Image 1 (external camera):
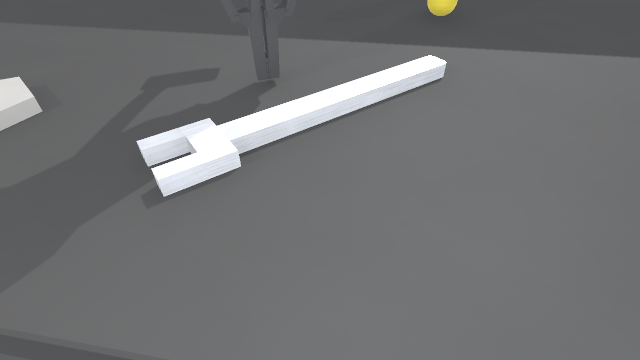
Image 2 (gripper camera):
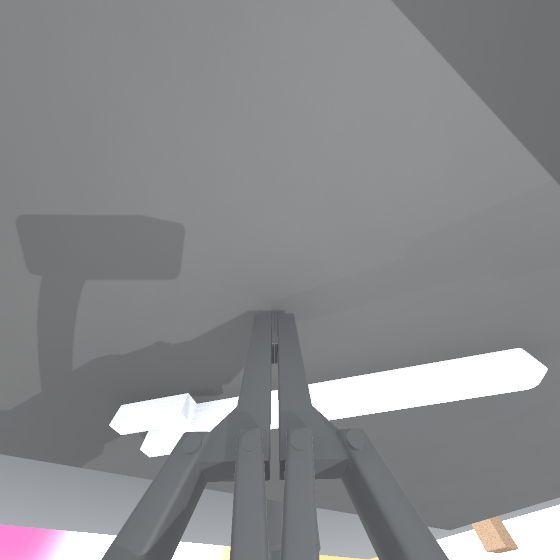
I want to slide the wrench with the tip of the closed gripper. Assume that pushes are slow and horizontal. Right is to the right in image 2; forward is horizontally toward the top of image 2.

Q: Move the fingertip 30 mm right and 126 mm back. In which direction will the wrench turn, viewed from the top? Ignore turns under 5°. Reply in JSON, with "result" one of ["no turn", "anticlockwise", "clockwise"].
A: {"result": "clockwise"}

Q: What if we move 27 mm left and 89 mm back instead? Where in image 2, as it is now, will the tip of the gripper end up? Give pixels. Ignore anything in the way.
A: [238, 417]
